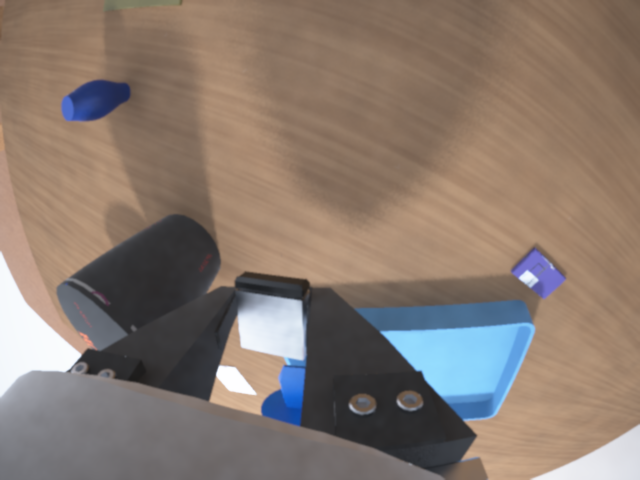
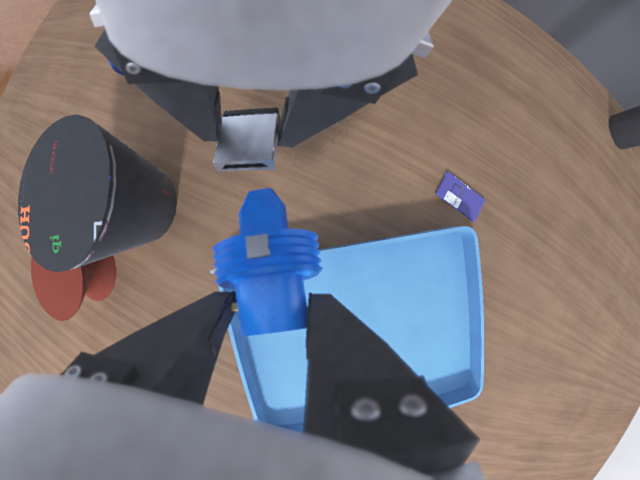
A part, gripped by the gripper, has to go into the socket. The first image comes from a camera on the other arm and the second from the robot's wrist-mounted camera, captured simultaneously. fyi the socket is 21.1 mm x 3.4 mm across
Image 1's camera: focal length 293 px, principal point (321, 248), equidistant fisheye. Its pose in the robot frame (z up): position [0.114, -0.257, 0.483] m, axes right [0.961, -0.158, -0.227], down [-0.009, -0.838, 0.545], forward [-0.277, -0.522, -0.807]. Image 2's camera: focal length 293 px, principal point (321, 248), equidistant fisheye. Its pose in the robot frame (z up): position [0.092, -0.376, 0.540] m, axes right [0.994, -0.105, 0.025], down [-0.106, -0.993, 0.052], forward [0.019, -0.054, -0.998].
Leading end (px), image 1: (295, 366)
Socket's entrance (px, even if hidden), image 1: (274, 348)
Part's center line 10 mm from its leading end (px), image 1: (299, 384)
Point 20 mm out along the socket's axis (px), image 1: (277, 384)
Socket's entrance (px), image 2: (244, 165)
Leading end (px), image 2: (259, 190)
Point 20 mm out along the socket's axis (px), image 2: (239, 209)
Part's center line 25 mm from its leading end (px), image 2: (265, 247)
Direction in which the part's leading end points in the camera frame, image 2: [-0.16, -0.95, 0.26]
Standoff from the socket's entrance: 10.2 mm
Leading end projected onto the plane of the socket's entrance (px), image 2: (261, 168)
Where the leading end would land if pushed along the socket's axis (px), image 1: (294, 347)
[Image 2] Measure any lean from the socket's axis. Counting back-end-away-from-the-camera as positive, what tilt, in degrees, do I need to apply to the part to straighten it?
3 degrees
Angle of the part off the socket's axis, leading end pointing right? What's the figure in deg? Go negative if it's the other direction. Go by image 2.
-9
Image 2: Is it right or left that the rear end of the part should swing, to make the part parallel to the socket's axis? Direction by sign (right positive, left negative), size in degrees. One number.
-9
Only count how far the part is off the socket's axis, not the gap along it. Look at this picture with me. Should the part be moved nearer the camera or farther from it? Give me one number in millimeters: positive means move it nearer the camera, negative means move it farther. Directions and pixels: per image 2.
+1.3 mm
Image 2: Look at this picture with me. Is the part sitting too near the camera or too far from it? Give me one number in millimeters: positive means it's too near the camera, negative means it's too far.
-1.3 mm
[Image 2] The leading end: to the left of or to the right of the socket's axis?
Right
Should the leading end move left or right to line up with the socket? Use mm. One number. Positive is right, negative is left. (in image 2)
-7.6
